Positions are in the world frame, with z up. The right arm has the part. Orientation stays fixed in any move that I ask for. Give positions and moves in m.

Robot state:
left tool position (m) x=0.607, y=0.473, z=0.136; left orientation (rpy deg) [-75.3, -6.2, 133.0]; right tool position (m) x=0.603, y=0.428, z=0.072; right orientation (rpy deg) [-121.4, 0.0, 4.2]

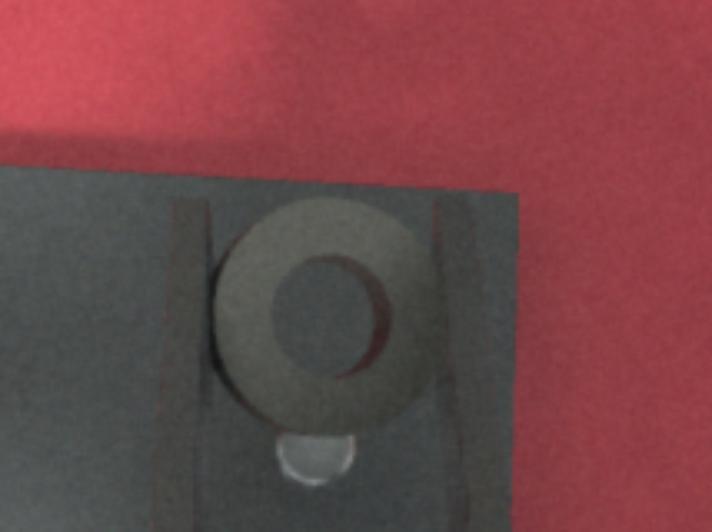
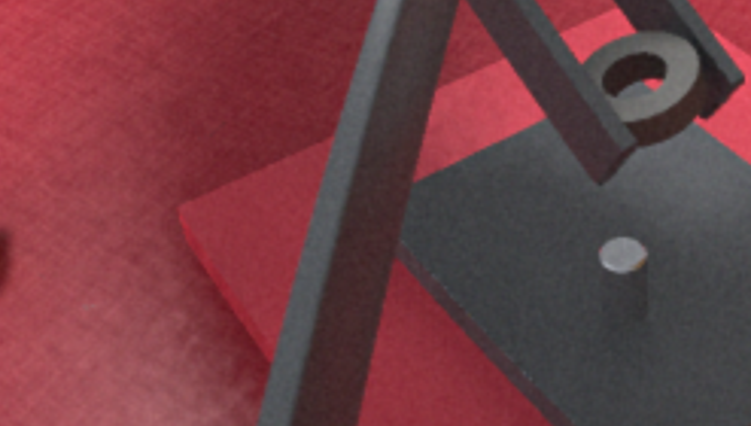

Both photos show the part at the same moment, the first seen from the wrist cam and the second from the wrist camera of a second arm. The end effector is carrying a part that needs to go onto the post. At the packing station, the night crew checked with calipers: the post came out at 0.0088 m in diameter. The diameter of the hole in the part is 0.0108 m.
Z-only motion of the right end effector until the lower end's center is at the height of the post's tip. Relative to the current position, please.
x=0.000, y=0.000, z=-0.039
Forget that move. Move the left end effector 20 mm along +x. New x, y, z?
x=0.627, y=0.473, z=0.136
